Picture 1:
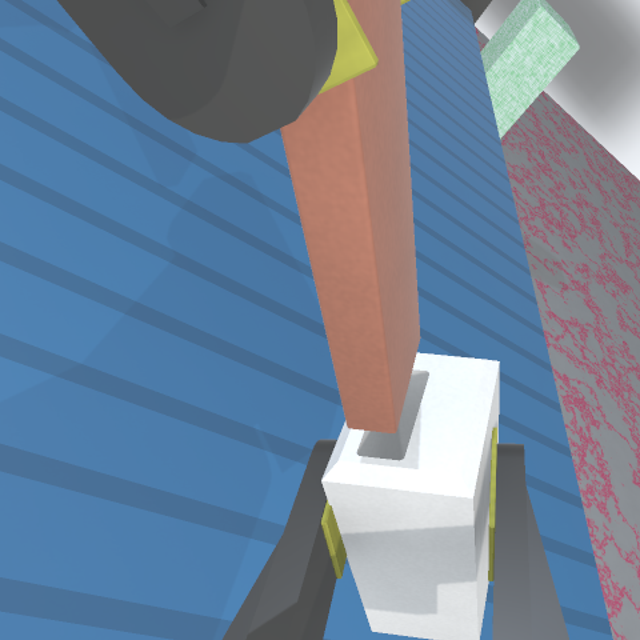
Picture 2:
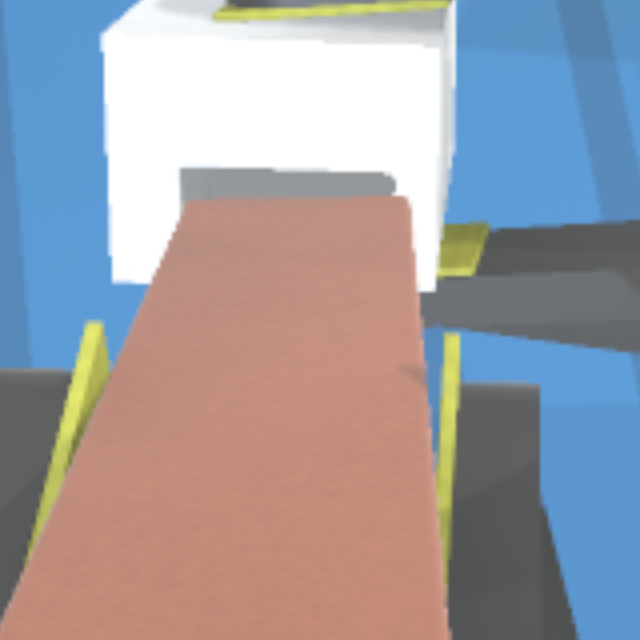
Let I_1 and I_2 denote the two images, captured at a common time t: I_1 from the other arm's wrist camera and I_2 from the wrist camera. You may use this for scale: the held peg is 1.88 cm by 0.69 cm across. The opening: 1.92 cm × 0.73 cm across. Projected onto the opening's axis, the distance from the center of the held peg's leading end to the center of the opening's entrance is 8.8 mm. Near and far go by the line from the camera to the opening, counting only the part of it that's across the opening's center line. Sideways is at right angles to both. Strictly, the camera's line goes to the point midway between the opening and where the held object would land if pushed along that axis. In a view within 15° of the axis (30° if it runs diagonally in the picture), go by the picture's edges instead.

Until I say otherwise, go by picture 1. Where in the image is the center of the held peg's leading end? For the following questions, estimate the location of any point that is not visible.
(386, 381)
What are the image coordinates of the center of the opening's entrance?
(395, 410)
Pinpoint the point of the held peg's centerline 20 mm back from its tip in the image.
(372, 274)
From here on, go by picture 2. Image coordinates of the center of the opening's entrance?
(286, 209)
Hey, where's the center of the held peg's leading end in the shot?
(299, 236)
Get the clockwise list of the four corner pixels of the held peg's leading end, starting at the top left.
(190, 203), (405, 200), (406, 269), (194, 273)
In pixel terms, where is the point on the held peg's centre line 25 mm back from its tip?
(286, 317)
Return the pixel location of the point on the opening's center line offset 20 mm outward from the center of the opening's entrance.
(257, 278)
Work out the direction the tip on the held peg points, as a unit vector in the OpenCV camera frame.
[-0.12, -0.28, 0.95]
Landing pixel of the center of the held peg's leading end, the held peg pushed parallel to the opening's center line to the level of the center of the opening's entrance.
(310, 208)
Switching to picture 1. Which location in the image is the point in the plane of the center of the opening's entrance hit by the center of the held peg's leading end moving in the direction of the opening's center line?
(393, 420)
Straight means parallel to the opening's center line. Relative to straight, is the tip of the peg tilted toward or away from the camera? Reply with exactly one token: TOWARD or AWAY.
AWAY
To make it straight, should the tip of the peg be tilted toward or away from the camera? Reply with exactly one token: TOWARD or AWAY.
TOWARD
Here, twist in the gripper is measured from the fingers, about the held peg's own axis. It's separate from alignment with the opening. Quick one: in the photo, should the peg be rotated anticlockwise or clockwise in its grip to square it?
It should be rotated clockwise in its grip.
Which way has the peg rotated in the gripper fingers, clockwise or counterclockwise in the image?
Counterclockwise
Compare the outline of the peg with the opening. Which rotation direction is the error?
Counterclockwise
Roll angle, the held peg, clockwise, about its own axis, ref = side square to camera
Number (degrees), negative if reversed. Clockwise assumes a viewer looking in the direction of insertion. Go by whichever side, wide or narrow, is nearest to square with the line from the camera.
+18
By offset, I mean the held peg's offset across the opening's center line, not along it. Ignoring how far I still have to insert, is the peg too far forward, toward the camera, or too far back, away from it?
It's too far forward.
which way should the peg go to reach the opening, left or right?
right
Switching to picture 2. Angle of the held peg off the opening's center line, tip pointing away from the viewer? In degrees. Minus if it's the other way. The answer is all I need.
+5
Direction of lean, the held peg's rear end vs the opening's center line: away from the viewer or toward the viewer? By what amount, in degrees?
5° toward
